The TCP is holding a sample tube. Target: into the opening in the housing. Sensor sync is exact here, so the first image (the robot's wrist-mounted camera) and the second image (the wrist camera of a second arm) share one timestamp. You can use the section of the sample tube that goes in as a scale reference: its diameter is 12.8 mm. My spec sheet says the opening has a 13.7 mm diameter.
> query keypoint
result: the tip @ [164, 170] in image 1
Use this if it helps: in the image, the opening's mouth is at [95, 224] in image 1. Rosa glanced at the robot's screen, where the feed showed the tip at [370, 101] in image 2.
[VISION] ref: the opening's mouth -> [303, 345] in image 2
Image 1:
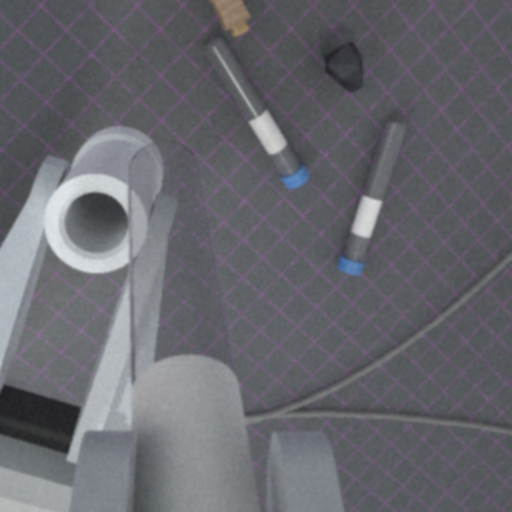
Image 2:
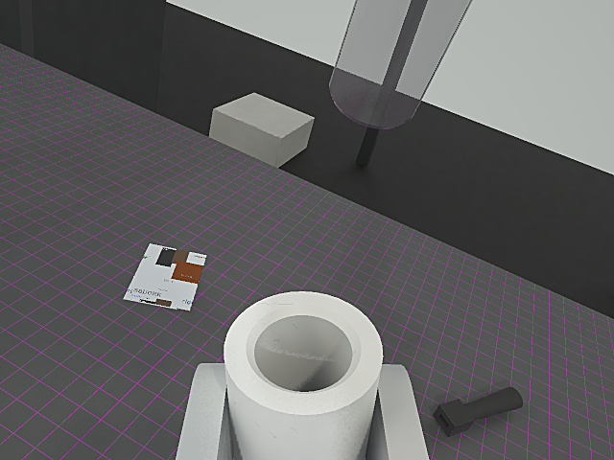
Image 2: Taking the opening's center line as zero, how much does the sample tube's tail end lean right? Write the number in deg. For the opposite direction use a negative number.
13

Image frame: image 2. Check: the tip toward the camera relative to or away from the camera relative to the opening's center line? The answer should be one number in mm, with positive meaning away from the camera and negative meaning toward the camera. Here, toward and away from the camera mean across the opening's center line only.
22

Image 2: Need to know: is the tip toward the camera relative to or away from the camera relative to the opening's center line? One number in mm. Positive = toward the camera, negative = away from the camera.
-22

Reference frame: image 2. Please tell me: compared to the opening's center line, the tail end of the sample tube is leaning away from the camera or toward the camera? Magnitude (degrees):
toward, 17°
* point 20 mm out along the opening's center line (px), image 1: [83, 253]
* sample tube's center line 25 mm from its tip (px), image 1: [172, 262]
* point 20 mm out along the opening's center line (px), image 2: [308, 226]
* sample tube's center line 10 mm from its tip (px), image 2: [396, 39]
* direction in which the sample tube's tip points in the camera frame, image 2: [-0.22, 0.58, 0.78]
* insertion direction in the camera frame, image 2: [-0.03, 0.82, 0.58]
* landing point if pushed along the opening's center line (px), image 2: [354, 251]
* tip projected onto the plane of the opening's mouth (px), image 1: [168, 144]

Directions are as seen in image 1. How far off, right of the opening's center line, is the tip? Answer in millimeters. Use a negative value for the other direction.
16

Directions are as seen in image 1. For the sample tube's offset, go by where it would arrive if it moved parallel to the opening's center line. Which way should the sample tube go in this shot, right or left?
It should go left.
